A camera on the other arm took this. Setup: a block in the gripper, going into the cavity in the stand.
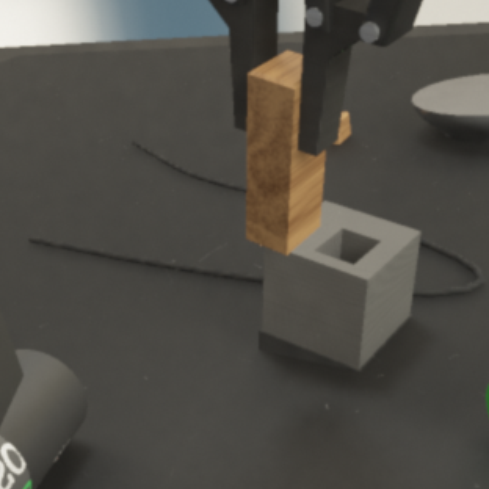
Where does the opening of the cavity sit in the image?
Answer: [348, 245]
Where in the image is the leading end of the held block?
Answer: [283, 234]
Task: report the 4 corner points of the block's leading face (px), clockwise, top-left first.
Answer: [250, 240], [281, 215], [315, 229], [285, 255]
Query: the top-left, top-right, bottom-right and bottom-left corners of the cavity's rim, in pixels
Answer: [313, 250], [342, 228], [381, 241], [353, 264]
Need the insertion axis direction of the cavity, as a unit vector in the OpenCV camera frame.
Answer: [-0.07, 0.86, 0.51]
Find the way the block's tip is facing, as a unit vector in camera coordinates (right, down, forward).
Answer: [-0.07, 0.80, 0.60]
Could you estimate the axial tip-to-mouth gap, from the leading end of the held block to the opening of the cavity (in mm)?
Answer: 15
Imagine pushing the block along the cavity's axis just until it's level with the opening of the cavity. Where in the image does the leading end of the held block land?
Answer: [281, 277]
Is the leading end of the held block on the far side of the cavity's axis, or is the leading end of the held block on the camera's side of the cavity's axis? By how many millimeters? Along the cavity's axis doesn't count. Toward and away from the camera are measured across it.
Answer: 23 mm to the camera's side
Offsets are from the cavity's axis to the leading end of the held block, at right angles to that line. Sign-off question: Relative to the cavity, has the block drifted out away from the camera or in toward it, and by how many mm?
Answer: In toward the camera, 23 mm
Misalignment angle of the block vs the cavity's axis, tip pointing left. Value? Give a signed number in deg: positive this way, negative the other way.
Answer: 0
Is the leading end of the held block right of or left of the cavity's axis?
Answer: Left
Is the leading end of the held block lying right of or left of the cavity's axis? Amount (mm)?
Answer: 21 mm left
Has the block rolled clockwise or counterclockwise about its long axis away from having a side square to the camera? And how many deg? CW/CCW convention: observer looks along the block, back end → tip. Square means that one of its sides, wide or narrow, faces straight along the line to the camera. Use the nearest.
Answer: 32° clockwise
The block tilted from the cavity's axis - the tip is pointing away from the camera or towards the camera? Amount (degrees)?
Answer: 6° away
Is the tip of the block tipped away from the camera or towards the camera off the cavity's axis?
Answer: Away
